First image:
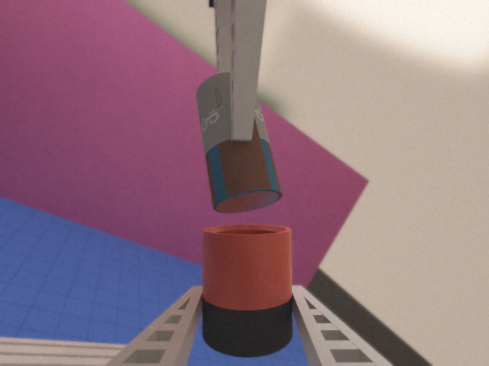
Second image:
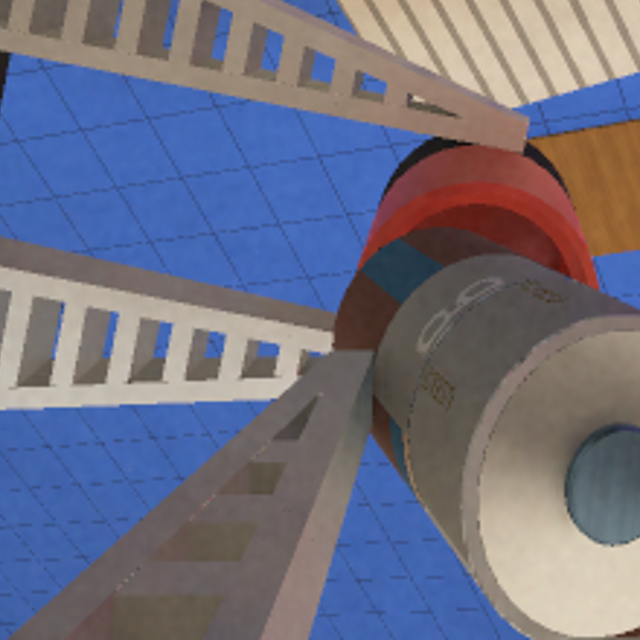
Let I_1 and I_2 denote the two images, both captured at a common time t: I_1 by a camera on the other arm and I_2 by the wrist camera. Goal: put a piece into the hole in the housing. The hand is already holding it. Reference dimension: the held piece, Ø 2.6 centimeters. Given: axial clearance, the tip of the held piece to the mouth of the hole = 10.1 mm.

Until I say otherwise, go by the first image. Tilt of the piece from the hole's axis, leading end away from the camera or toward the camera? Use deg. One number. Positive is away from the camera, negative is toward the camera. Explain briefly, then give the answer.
If it were straight, the piece would be seen about 88° from end-on
It's seen about 106° from end-on
Its back end leans 106 - 88 = 18° away from the camera, so its leading end points toward the camera
Answer: -18

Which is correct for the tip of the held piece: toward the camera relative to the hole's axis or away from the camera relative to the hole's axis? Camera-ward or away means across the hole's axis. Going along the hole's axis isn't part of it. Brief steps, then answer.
The first image: leading end at (247, 203), hole at (246, 228)
The second image: leading end at (434, 332), hole at (476, 306)
Let g be the gap along the axis, d the offset away from the first image's camera, and s the offset to the right in the first image
s ≈ 0.6 mm
In the first image it looks 9.4 mm out along the axis: 0.99 g + 0.12 d = 9.4
In the second image it looks -5.2 mm across the axis (right is positive): 0.98 d - 0.19 s = -5.2
Solving: g = 10.1 mm, d = -5.2 mm
Answer: Toward

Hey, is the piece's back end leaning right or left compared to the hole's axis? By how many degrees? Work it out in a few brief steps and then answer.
Leading end at (247, 203)
50 mm back along its center line: (226, 93)
If it were straight, that would be at (246, 70)
The difference has a component of 22.3 px left
At about 2.47 px/mm, that's 22.3 / 2.47 = 9.0 mm
Its back end leans asin(9.0 / 50) = 10° that way, so its leading end points right
Answer: 10° left
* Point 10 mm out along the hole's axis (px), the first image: (246, 202)
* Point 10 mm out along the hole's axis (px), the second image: (476, 335)
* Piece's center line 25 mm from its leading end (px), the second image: (505, 390)
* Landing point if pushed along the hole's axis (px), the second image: (437, 303)
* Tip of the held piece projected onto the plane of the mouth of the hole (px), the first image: (248, 230)
